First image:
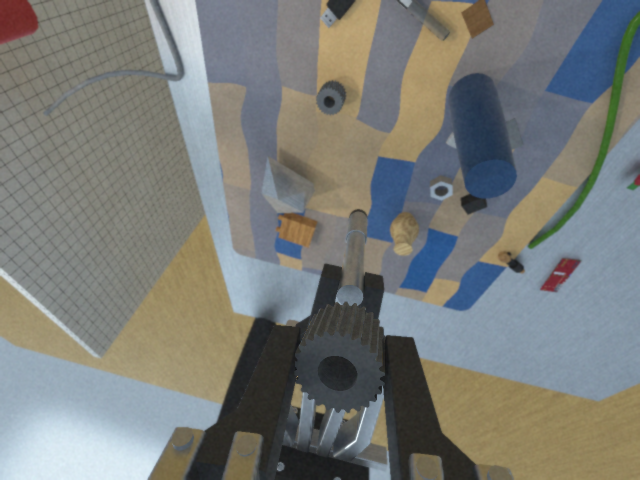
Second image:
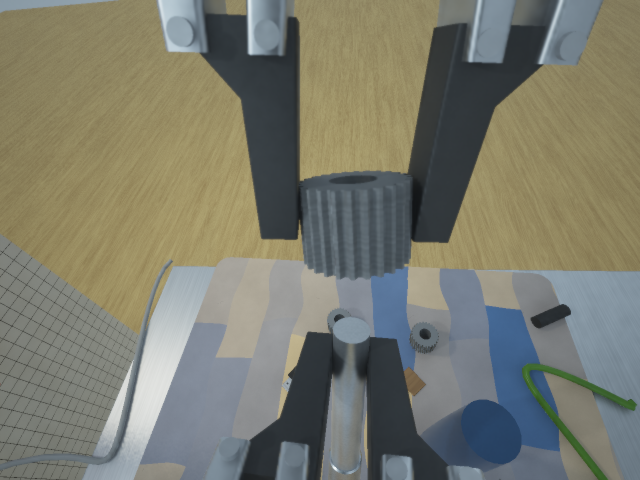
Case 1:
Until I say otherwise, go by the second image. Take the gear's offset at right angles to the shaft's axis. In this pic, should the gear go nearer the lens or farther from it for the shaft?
Farther

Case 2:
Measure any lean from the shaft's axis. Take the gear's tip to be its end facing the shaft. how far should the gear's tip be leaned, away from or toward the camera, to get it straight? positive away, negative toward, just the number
+6.6°

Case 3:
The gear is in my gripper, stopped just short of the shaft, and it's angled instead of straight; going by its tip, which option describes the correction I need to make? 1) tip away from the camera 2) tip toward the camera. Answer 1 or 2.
1

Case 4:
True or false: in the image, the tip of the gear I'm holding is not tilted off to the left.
True

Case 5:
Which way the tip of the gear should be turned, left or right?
It should be turned to the left.

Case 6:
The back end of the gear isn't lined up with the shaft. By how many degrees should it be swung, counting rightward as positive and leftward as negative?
+4.9°
